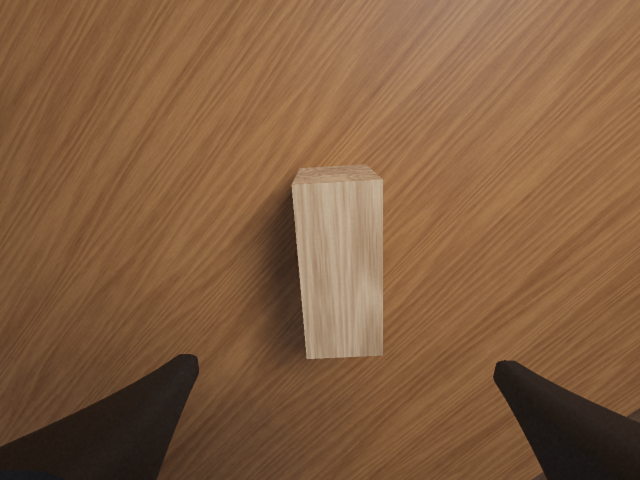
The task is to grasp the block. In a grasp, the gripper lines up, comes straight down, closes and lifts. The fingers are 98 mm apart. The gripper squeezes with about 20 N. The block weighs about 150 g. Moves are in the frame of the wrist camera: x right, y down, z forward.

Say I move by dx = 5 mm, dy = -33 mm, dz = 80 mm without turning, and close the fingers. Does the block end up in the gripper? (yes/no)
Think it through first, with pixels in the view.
Open fingertips: (258, 254) and (431, 258)
Their height above the table: 38 mm
Way in: clear.
The fingers overlap it by 24 mm from their tips.
Width at the pads: 42 mm
Once gripped, the pads press on it head-on.
Weight: about 150 g
Center of mass: (338, 254), 2 mm horizontally from the middle of where it's gripped
The pads can hold that.
Answer: yes

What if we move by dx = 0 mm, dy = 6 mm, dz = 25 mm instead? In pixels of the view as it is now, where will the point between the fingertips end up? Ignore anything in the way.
(342, 359)

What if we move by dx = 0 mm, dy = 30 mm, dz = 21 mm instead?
(342, 424)

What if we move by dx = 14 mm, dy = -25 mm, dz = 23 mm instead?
(376, 284)

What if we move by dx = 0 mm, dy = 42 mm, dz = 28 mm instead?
(341, 444)

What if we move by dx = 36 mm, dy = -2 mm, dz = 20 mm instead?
(435, 343)

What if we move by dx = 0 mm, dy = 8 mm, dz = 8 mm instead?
(344, 381)
